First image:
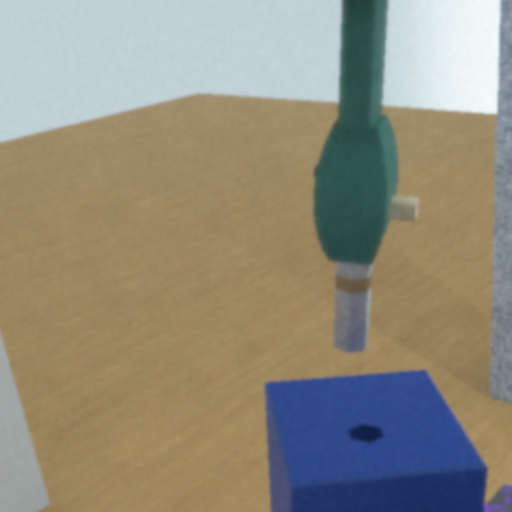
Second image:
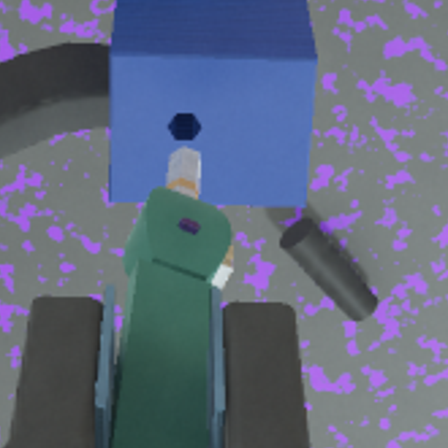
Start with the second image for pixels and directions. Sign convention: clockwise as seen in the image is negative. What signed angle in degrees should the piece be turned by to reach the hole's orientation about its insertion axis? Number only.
20
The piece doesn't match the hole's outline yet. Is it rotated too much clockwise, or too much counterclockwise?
It's rotated too much clockwise.
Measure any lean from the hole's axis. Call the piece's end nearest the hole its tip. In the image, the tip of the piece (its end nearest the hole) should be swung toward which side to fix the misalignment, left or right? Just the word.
left
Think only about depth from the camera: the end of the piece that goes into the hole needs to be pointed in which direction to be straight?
Away from the camera
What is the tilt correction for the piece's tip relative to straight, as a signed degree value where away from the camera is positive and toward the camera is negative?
+2°
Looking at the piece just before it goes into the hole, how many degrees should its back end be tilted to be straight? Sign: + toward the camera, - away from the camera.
+2°
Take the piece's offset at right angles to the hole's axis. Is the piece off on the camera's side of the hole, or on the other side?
the camera's side
